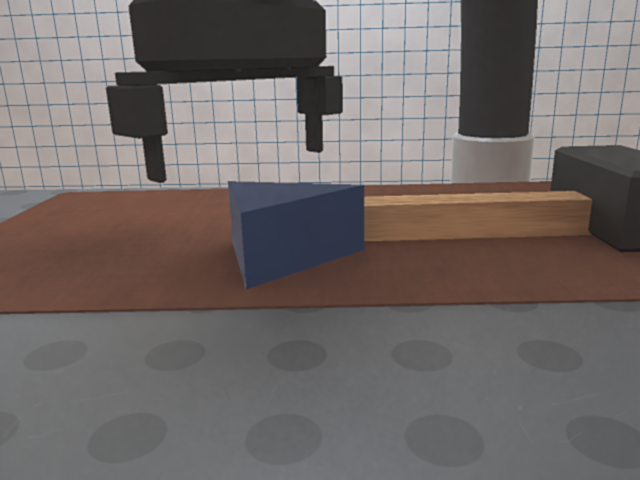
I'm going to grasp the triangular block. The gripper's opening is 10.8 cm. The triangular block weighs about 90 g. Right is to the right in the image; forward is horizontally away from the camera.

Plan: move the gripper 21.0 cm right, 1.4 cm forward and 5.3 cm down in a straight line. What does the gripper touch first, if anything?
The triangular block
